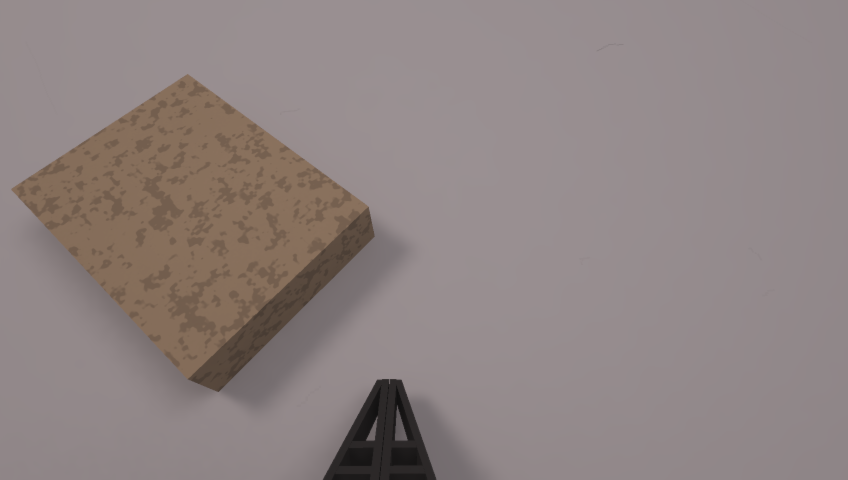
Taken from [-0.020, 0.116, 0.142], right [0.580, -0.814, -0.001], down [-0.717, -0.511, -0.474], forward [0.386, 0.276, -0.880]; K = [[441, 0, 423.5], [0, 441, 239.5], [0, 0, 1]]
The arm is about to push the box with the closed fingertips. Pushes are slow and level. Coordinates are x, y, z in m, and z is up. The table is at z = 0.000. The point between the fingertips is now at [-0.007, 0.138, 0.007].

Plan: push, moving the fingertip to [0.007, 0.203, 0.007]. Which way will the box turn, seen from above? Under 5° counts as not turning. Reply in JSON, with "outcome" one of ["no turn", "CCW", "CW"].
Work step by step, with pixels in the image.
The push goes from [389, 389] to [266, 240].
In the image, it goes mostly up.
The center of mass is at [201, 213]. Projected to the push's height, it's at [205, 218].
The push's line passes right of the center of mass.
Pushing up, right of the center of mass, turns it counterclockwise.
Answer: {"outcome": "CCW"}
